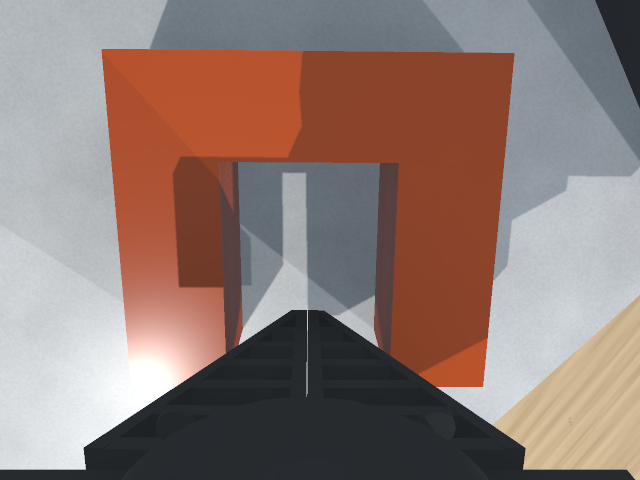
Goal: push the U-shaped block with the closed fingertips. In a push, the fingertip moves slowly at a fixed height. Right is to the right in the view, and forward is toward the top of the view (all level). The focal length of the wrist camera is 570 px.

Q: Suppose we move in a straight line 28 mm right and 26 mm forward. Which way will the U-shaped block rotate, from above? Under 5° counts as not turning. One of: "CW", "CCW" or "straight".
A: CCW
